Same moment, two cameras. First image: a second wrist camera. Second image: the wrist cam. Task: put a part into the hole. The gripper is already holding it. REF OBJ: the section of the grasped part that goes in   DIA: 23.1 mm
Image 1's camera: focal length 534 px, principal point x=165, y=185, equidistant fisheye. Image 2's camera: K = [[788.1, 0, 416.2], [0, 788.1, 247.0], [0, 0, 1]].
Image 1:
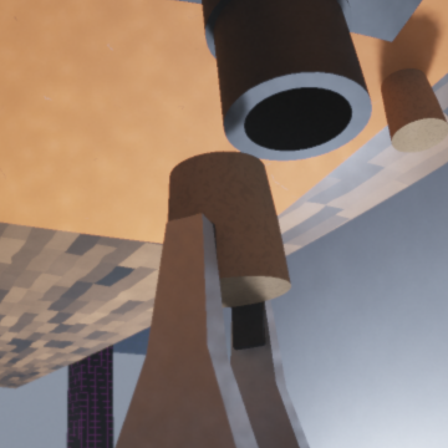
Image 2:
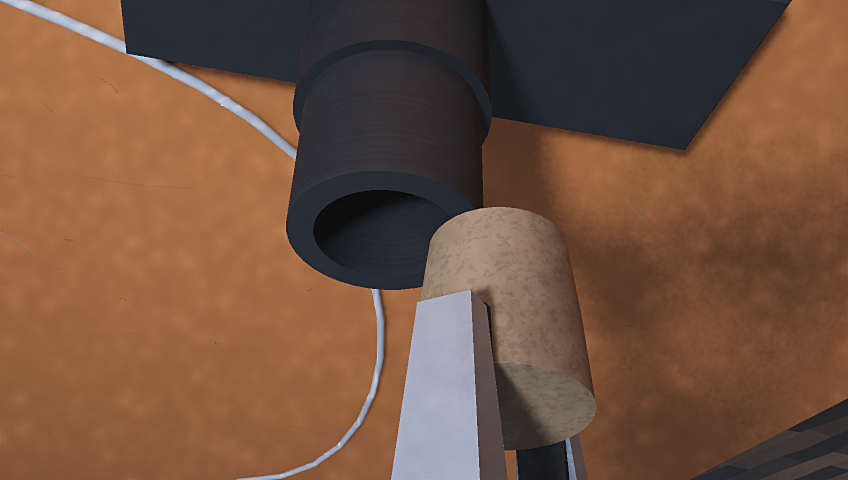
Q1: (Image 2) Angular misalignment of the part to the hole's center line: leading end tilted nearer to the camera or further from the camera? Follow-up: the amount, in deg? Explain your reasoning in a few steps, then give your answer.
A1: If it were straight, the part would be seen about 55° from end-on
It's seen about 52° from end-on
Its tail end leans 55 - 52 = 3° nearer to the camera, so its leading end points further from the camera
So: Further, 3 degrees
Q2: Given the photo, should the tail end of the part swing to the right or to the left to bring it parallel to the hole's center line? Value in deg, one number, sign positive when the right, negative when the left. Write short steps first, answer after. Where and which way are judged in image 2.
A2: Leading end at x=497, y=252
20 mm back along its center line: x=499, y=369
If it were straight, that would be at x=502, y=372
The difference has a component of 3.7 px to the left
At about 7.43 px/mm, that's 3.7 / 7.43 = 0.5 mm
Its tail end leans asin(0.5 / 20) = 1° that way, so its leading end points to the right
So: 1
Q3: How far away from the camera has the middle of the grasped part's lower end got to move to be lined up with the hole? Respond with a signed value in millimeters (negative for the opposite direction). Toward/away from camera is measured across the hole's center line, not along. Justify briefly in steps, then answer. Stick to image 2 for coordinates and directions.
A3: Image 2: leading end at x=497, y=252, hole at x=385, y=236
Image 1: leading end at x=217, y=174, hole at x=298, y=121
Let g be the gap along the axis, d the offset away from image 2's camera, and s the offset to the right in image 2
s ≈ 17.7 mm
In image 2 it looks 1.4 mm out along the axis: 0.8 g + 0.59 d - 0.05 s = 1.4
In image 1 it looks 7.9 mm out along the axis: 0.83 g - 0.53 d - 0.17 s = 7.9
Solving: g = 8.4 mm, d = -7.5 mm
So: 7.5
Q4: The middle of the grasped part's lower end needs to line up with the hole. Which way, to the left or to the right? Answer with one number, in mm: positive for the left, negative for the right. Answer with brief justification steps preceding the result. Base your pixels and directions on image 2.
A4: Leading end at x=497, y=252, hole at x=385, y=236
Gap along the axis ≈ 8.3 mm
Pushed straight in, it lands at x=495, y=209
Its miss has a component of 110.0 px to the right
Scale that way ≈ 6.23 px/mm
Offset = 110.0 / 6.23 = 17.7 mm
So: 17.7
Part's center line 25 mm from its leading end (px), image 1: x=228, y=288
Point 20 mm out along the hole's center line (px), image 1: x=313, y=205
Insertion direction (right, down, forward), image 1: [-0.02, -0.88, 0.48]
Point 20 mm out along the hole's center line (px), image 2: x=378, y=343
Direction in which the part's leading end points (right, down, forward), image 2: [0.05, -0.78, 0.62]
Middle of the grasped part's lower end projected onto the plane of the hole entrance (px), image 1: x=214, y=142
